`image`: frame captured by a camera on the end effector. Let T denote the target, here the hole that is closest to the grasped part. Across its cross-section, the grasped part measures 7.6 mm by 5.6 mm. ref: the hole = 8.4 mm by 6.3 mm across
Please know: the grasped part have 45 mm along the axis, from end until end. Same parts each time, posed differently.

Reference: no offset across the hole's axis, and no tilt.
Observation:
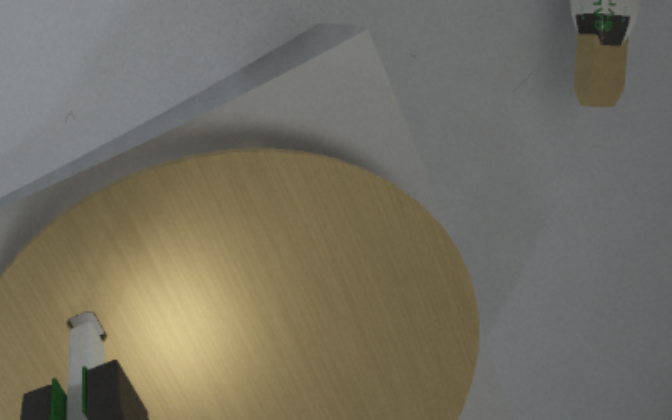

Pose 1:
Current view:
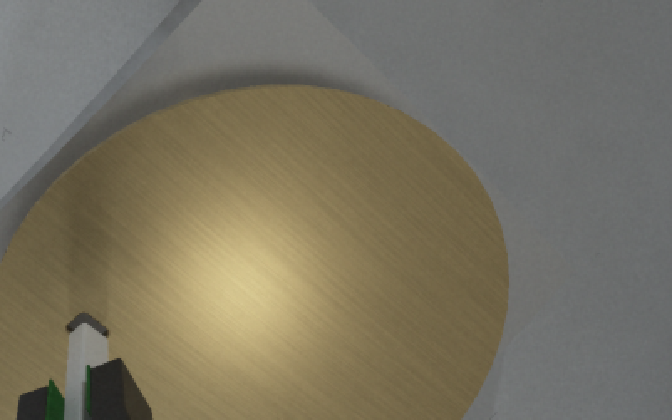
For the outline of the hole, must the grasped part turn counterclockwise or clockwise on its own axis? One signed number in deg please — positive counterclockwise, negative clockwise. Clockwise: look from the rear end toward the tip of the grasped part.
0
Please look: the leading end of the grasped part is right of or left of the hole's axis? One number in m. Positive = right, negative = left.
0.0002
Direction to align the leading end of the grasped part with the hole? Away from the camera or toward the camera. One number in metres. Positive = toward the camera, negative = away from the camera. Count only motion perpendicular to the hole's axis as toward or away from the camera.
0.0003
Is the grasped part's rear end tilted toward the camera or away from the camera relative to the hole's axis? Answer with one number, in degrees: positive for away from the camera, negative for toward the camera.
0
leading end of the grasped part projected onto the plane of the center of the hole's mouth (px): [88, 332]
